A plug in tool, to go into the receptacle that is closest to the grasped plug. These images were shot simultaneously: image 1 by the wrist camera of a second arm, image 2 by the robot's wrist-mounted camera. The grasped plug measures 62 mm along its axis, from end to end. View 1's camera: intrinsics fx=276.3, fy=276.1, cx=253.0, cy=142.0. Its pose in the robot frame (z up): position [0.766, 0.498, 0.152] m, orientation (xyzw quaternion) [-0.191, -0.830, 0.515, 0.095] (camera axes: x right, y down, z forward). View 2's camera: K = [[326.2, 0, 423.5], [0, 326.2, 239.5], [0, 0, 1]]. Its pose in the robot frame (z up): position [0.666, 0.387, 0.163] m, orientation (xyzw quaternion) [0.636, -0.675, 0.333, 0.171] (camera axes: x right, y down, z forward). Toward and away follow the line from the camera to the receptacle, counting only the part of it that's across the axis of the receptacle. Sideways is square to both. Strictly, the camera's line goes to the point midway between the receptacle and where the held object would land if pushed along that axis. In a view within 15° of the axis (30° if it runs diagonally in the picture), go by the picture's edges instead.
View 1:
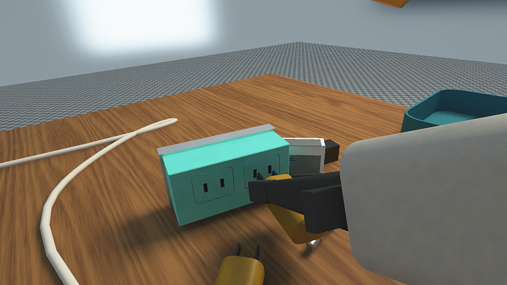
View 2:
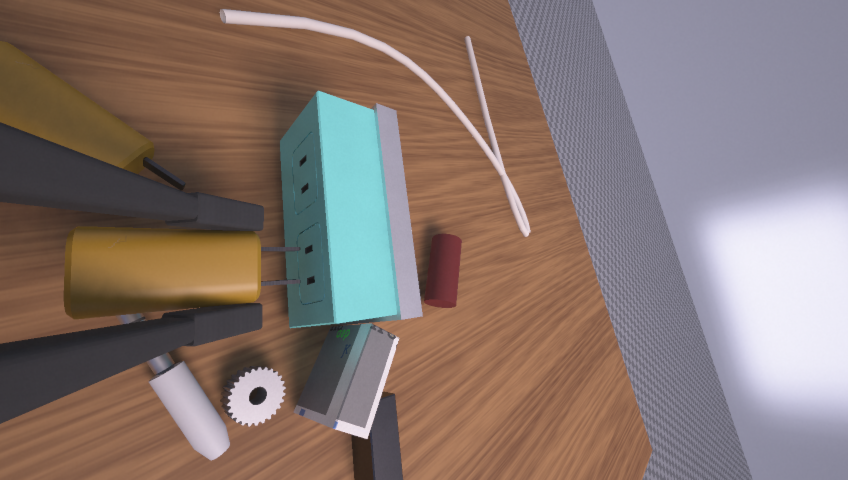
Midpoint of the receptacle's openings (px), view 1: [262, 171]
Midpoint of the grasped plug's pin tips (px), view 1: [265, 174]
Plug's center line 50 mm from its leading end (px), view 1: [301, 217]
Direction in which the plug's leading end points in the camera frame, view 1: [-0.42, -0.45, 0.79]
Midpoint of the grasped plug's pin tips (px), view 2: [298, 265]
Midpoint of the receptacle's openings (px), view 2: [309, 264]
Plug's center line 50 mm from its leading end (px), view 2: [128, 270]
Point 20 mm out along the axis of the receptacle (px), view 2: [256, 265]
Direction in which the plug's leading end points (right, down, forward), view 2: [0.78, 0.01, 0.63]
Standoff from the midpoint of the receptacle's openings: 5 mm
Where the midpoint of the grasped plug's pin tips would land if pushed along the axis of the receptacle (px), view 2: [309, 264]
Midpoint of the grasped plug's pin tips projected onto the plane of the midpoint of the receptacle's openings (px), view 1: [262, 171]
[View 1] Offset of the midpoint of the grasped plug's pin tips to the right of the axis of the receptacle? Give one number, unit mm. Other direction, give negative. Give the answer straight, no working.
0
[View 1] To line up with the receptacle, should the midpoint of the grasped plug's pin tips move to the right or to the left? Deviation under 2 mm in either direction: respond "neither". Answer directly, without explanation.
neither
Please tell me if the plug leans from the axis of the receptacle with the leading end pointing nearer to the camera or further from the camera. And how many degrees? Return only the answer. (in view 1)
Nearer, 2.8°
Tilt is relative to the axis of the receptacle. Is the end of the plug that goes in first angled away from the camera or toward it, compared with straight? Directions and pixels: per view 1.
toward
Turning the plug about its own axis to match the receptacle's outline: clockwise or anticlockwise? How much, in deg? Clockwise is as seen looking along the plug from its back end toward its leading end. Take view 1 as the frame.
Anticlockwise, 9.5°
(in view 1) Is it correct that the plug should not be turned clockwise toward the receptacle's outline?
Yes
